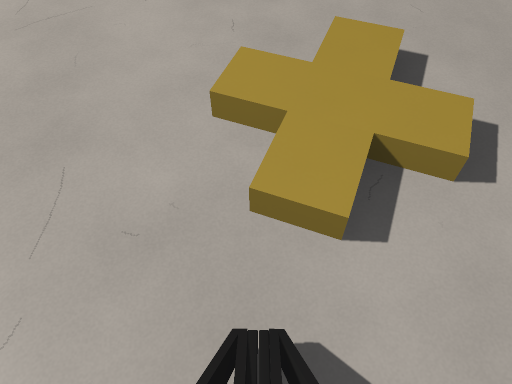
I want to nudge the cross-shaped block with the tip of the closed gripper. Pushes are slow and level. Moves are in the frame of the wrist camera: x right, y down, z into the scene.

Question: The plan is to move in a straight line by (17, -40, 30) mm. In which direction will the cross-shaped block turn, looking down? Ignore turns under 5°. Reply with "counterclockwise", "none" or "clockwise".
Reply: none

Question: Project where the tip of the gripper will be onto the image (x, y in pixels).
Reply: (317, 161)

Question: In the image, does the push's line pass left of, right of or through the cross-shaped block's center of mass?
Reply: Through it
